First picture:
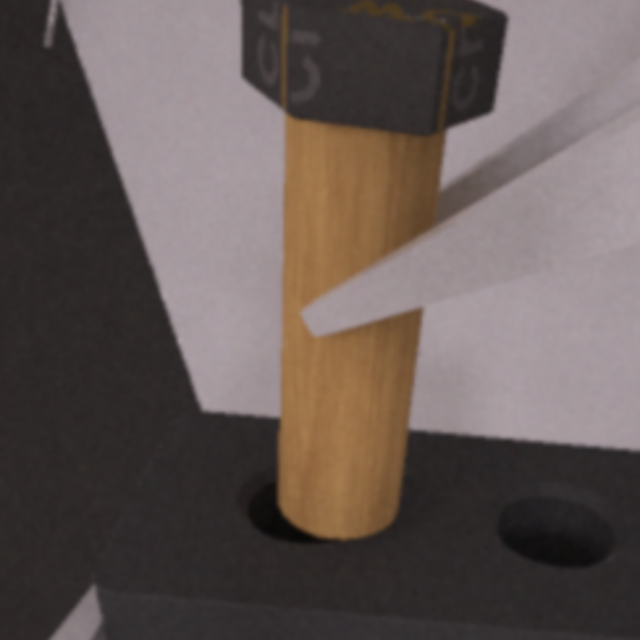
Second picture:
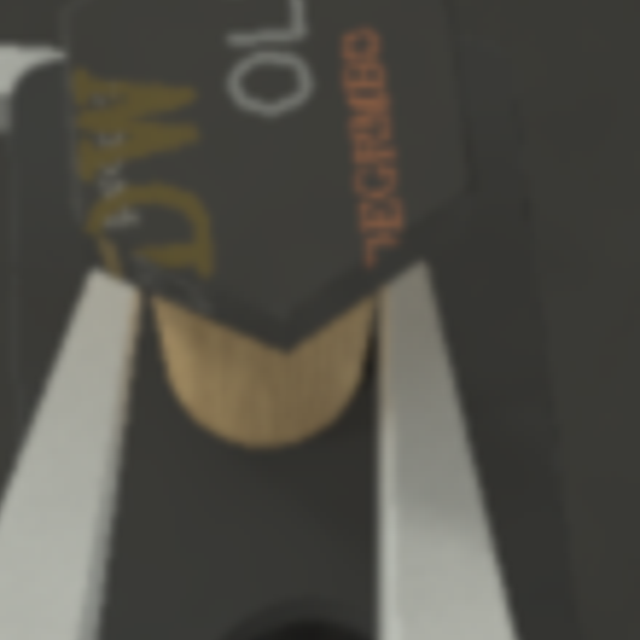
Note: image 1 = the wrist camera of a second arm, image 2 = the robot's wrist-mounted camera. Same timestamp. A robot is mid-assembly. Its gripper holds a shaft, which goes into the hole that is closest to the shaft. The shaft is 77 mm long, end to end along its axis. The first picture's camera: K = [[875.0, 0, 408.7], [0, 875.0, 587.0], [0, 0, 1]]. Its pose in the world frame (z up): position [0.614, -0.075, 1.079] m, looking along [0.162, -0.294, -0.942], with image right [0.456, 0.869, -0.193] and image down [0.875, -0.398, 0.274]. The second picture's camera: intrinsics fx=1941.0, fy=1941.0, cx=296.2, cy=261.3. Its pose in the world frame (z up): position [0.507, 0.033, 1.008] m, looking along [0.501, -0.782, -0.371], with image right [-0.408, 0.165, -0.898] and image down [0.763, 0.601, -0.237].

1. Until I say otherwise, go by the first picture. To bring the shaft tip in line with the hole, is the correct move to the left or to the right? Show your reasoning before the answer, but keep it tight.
Leading end at [338, 508], hole at [308, 499]
Gap along the axis ≈ 0.6 mm
Pushed straight in, it lands at [338, 510]
Its miss has a component of 29.9 px to the right
Scale that way ≈ 5.58 px/mm
Offset = 29.9 / 5.58 = 5.4 mm
=> left

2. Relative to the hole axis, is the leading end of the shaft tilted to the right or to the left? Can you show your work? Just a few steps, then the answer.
Leading end at [338, 508]
50 mm back along its center line: [359, 224]
If it were straight, that would be at [344, 219]
The difference has a component of 14.7 px to the right
At about 7.13 px/mm, that's 14.7 / 7.13 = 2.1 mm
Its rear end leans asin(2.1 / 50) = 2° that way, so its leading end points to the left
=> left

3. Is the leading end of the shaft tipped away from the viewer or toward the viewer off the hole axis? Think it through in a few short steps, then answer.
Leading end at [338, 508]
50 mm back along its center line: [359, 224]
If it were straight, that would be at [344, 219]
The difference has a component of 3.6 px toward the viewer
At about 2.43 px/mm, that's 3.6 / 2.43 = 1.5 mm
Its rear end leans asin(1.5 / 50) = 2° that way, so its leading end points away from the viewer
=> away

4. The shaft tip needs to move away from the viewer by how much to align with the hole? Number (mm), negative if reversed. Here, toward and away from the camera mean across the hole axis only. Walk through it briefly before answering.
The first picture: leading end at [338, 508], hole at [308, 499]
The second picture: leading end at [264, 352], hole at [284, 303]
Let g be the gap along the axis, d the offset away from the first picture's camera, and s the offset to the right in the first picture
s ≈ 5.3 mm
In the first picture it looks -1.5 mm out along the axis: 0.82 g + 0.58 d - 0.01 s = -1.5
In the second picture it looks -1.6 mm across the axis (right is positive): 0.96 d + 0.29 s = -1.6
Solving: g = 0.5 mm, d = -3.3 mm
=> 3.3
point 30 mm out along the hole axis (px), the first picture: [307, 344]
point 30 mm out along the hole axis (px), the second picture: [294, 208]
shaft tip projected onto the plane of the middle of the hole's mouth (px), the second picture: [264, 354]

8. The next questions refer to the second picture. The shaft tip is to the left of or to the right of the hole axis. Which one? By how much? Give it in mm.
1.6 mm left

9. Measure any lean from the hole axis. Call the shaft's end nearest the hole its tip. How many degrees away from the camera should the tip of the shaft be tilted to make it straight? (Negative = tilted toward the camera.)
-3°
